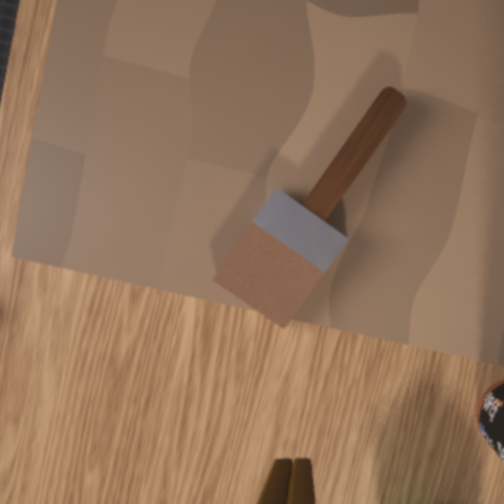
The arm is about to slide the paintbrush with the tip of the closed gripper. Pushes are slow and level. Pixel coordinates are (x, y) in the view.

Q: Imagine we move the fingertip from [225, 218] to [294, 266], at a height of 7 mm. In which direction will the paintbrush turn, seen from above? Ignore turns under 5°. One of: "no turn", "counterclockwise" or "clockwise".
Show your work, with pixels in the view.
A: In the view, it goes mostly right.
The center of mass is at [306, 223].
The push's line passes below the center of mass.
Pushing right, below the center of mass, turns it counterclockwise.
Answer: counterclockwise
